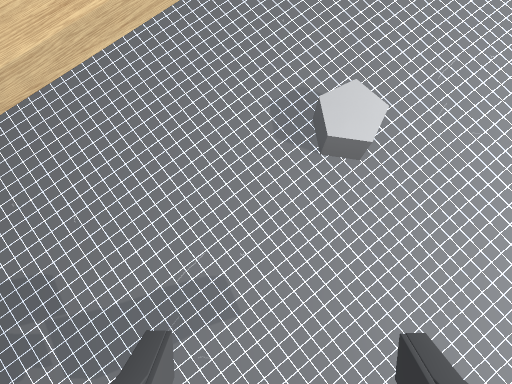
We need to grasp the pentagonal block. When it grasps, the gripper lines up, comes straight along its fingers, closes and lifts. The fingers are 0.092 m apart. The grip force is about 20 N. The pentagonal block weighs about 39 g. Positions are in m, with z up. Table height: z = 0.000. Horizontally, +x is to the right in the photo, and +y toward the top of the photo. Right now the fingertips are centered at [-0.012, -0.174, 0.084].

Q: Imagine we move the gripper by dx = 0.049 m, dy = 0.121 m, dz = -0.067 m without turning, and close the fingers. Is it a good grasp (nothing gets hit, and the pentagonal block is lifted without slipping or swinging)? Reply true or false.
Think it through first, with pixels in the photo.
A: Open fingertips: [279, 143] and [419, 144]
Their height above the table: 0.017 m
Way in: clear.
The fingers overlap it by 0.016 m from their tips.
Width at the pads: 0.035 m
Once gripped, the pads press on it about 20° from head-on.
Weight: about 39 g
Center of mass: [347, 122]
The pads can hold that.
Answer: true

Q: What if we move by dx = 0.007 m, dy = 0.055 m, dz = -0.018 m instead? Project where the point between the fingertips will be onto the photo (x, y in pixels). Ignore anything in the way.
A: [295, 231]

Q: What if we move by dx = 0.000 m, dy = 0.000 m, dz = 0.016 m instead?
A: [287, 360]

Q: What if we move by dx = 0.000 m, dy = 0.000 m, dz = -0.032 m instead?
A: [280, 346]

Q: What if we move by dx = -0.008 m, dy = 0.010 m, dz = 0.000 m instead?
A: [265, 328]
